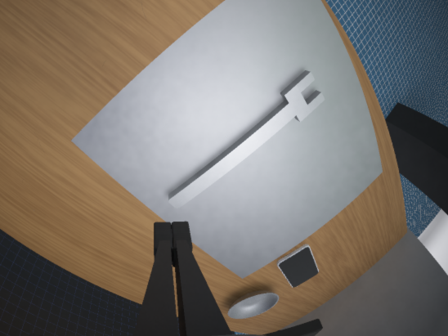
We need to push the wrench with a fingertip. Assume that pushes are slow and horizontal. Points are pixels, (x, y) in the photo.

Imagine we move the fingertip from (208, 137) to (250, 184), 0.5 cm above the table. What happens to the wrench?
It slides, and turns counterclockwise by about 35° (seen from above).
